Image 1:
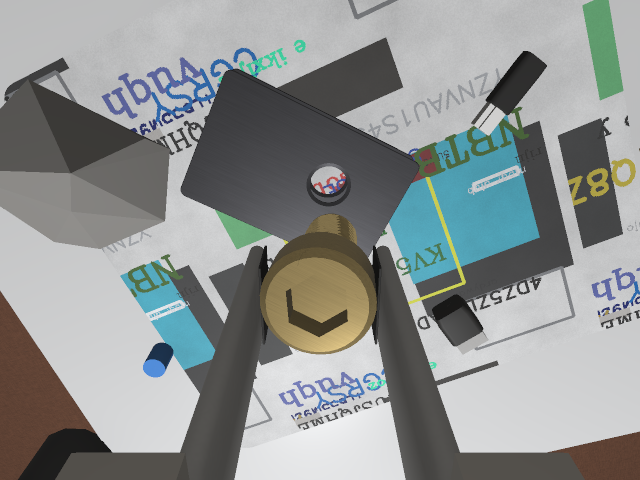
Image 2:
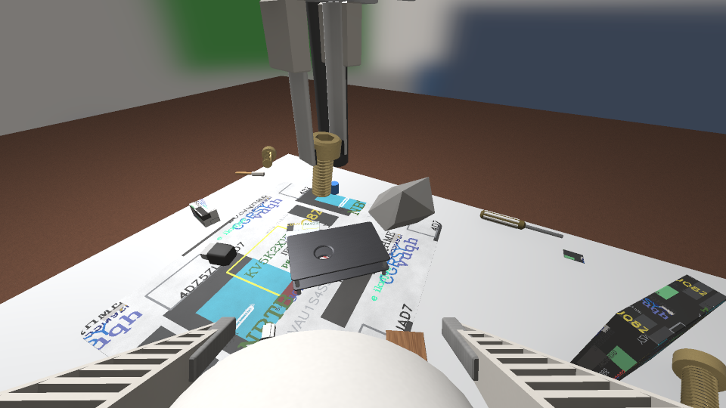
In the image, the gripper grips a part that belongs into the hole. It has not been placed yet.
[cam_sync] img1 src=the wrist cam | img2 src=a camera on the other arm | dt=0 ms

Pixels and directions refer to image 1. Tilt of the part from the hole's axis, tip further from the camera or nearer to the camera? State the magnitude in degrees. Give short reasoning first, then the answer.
Tip at [331, 237]
50 mm back along its center line: [320, 290]
If it were straight, that would be at [335, 304]
The difference has a component of 14.2 px nearer to the camera
At about 3.1 px/mm, that's 14.2 / 3.1 = 4.6 mm
Its back end leans asin(4.6 / 50) = 5° that way, so its tip points further from the camera
Final answer: further, 5°
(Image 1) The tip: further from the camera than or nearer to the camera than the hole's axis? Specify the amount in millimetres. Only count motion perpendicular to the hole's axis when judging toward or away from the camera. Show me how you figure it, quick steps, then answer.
Image 1: tip at [331, 237], hole at [328, 185]
Image 2: tip at [321, 192], hole at [323, 252]
Let g be the gap along the axis, d the offset away from image 1's camera, and s the offset to the right in image 1
s ≈ -0.5 mm
In image 1 it looks 20.0 mm out along the axis: 0.27 g + 0.96 d = 20.0
In image 2 it looks 60.8 mm out along the axis: 0.71 g + 0.56 d - 0.42 s = 60.8
Solving: g = 88.5 mm, d = -4.1 mm
Final answer: nearer, 4.1 mm
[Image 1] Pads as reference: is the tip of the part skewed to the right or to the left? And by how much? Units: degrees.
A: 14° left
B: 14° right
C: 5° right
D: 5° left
C
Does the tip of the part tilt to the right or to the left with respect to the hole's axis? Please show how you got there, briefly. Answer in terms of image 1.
Tip at [331, 237]
50 mm back along its center line: [320, 290]
If it were straight, that would be at [335, 304]
The difference has a component of 14.5 px to the left
At about 3.55 px/mm, that's 14.5 / 3.55 = 4.1 mm
Its back end leans asin(4.1 / 50) = 5° that way, so its tip points to the right
Final answer: right
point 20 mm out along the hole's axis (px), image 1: [329, 195]
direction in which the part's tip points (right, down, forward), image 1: [0.09, -0.30, 0.95]
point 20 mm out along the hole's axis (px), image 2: [322, 240]
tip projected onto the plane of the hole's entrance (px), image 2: [326, 253]
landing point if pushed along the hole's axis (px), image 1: [327, 177]
